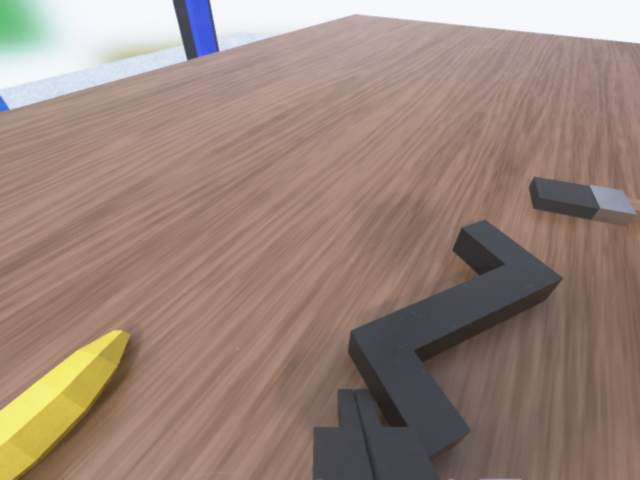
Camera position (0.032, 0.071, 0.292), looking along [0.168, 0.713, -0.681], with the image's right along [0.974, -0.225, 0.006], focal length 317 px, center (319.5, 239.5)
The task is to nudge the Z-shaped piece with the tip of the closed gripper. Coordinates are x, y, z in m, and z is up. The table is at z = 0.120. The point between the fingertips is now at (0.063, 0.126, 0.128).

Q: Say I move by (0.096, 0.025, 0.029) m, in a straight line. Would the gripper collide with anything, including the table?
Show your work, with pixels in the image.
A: Path of the gripper's tip: (353, 399) to (515, 289)
Height above the table: 0.008 m to 0.037 m
After 0.004 m, a finger hits the Z-shaped piece at (377, 385).
Answer: Yes.
